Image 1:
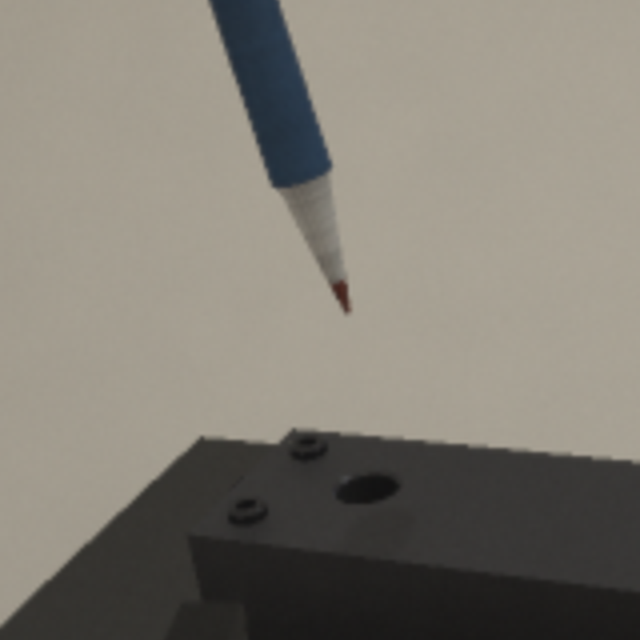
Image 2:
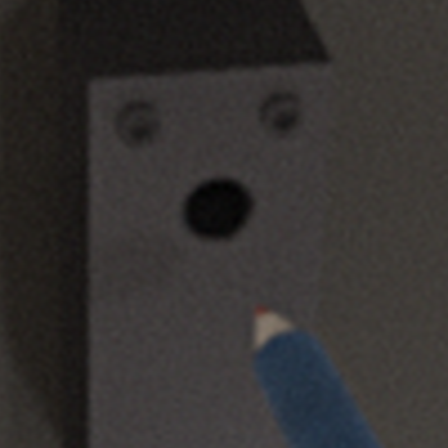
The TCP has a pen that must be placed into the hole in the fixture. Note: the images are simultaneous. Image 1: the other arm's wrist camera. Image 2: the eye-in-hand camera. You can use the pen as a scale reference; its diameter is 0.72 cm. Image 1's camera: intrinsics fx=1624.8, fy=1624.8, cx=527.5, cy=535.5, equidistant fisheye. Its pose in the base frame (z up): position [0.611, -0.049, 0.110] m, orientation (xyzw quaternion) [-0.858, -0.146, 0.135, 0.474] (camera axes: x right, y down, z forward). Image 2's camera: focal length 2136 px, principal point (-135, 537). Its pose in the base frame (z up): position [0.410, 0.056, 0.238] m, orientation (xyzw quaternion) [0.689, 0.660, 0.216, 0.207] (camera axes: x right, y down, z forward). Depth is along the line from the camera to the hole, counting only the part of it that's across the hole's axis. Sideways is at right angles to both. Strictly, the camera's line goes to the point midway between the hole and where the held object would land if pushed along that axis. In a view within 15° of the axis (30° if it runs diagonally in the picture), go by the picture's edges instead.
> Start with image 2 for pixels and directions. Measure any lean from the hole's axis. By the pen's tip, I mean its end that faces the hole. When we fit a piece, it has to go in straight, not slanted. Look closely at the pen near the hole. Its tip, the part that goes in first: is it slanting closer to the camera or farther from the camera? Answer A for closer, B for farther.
B
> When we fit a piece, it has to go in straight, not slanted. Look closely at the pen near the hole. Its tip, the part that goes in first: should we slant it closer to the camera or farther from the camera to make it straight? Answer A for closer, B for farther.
A
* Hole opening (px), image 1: (367, 486)
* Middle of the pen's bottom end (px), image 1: (348, 313)
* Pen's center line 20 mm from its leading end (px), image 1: (293, 151)
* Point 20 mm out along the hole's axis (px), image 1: (342, 335)
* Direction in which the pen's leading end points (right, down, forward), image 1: [0.27, 0.85, 0.45]
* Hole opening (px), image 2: (218, 211)
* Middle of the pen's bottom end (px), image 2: (261, 309)
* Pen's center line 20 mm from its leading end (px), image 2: (295, 374)
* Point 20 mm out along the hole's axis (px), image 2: (248, 294)
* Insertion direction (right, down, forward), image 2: [-0.03, -0.57, 0.82]
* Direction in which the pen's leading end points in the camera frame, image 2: [0.00, -0.41, 0.91]
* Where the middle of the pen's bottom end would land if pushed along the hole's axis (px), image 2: (226, 215)
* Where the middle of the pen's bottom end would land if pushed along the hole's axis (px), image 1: (374, 483)
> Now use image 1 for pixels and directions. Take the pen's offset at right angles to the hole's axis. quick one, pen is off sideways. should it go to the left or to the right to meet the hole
to the left
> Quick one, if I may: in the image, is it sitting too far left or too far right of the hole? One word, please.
right
